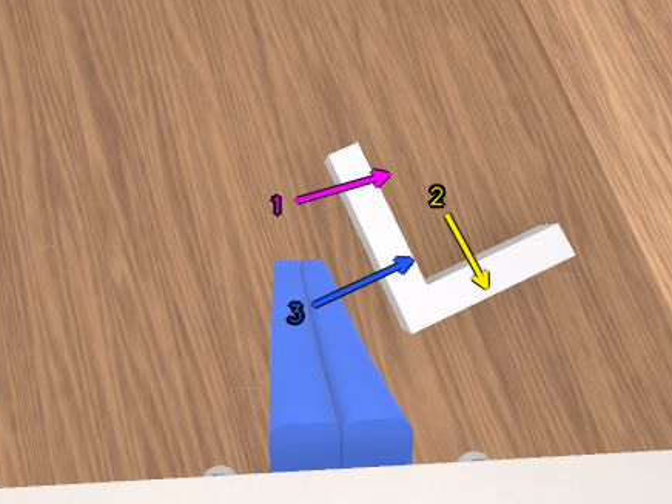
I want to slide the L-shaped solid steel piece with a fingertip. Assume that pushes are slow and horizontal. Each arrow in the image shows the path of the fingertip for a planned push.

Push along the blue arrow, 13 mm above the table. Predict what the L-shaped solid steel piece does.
It slides along with almost no turn.
